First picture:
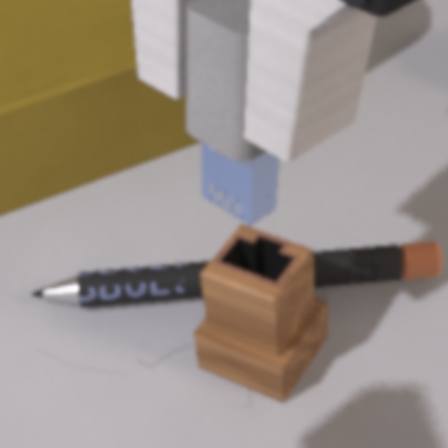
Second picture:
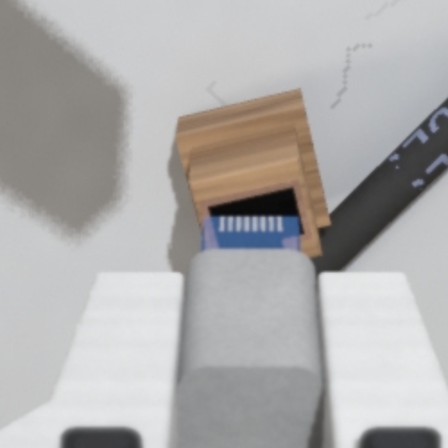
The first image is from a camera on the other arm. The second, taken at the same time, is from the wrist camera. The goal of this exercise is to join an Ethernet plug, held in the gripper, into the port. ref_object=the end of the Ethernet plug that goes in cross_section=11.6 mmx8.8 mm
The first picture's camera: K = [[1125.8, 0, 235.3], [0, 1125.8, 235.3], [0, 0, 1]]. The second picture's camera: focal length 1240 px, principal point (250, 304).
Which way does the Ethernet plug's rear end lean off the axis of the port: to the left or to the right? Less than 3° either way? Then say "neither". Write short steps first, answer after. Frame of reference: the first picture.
Tip at (238, 203)
30 mm back along its center line: (244, 51)
If it were straight, that would be at (226, 60)
The difference has a component of 19.3 px to the right
At about 6.47 px/mm, that's 19.3 / 6.47 = 3.0 mm
Its rear end leans asin(3.0 / 30) = 6° that way, so its tip points to the left
Answer: right

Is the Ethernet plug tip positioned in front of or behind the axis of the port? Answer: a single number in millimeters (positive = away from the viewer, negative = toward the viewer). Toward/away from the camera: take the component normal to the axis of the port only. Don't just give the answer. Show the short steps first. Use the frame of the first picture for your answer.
The first picture: tip at (238, 203), port at (256, 259)
The second picture: tip at (250, 238), port at (256, 220)
Let g be the gap along the axis, d the offset away from the first picture's camera, and s the offset to the right in the first picture
s ≈ -2.5 mm
In the first picture it looks 9.9 mm out along the axis: 0.7 g + 0.71 d + 0.01 s = 9.9
In the second picture it looks -0.8 mm across the axis (right is positive): 0.69 d - 0.73 s = -0.8
Solving: g = 18.0 mm, d = -3.8 mm
Answer: -3.8

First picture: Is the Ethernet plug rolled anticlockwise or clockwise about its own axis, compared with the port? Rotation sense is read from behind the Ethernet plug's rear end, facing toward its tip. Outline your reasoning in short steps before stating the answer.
Across its tip, its midline runs from (214, 188) to (263, 218)
Matched to the port, that would run from (209, 192) to (267, 214)
So it's rolled about 13° clockwise
Answer: clockwise

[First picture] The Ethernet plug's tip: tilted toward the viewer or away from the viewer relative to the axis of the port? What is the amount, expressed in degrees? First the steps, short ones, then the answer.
If it were straight, the Ethernet plug would be seen about 47° from end-on
It's seen about 52° from end-on
Its rear end leans 52 - 47 = 5° away from the viewer, so its tip points toward the viewer
Answer: toward, 5°
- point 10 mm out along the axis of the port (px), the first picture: (254, 220)
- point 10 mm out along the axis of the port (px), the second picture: (257, 247)
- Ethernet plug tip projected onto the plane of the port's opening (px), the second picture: (248, 189)
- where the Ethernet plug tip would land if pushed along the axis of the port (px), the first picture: (244, 275)
